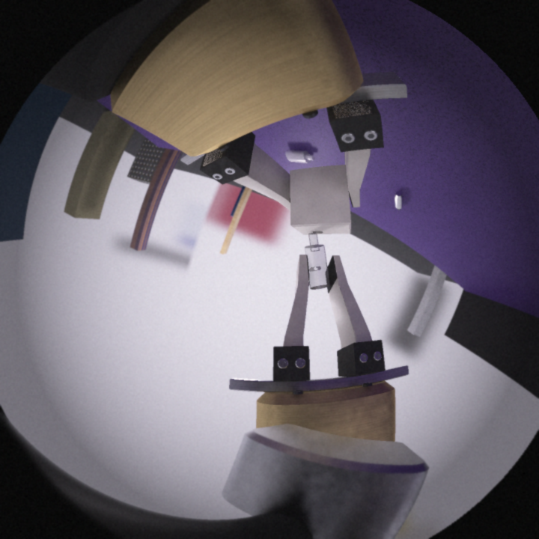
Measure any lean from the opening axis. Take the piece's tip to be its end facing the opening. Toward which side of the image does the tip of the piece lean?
Left
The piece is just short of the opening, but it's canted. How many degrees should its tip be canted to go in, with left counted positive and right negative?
-8°
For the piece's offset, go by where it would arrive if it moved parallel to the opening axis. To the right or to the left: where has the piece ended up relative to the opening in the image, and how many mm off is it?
To the left, 3.5 mm
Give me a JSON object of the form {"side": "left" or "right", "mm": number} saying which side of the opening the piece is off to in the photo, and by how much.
{"side": "left", "mm": 3.5}
